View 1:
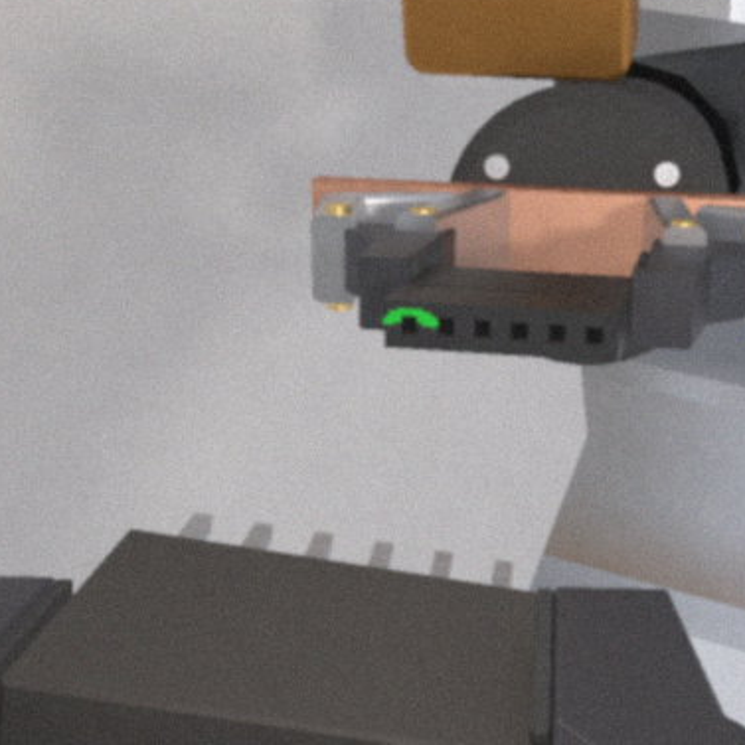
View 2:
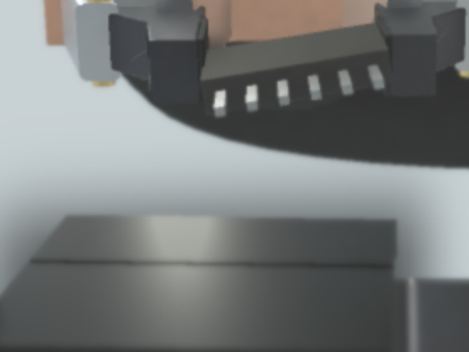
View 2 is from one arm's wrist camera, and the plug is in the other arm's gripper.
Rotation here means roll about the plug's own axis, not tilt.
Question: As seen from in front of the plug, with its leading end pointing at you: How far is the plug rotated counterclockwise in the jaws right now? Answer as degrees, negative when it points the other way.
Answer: 8

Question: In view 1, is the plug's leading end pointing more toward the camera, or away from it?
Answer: Away

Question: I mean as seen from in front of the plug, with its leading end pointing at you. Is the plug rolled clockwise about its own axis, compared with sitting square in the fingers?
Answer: No

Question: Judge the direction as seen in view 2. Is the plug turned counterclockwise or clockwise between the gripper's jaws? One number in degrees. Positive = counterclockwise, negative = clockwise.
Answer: 8

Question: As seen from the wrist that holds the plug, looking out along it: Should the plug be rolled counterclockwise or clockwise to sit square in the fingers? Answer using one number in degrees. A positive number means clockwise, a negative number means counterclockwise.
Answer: -8
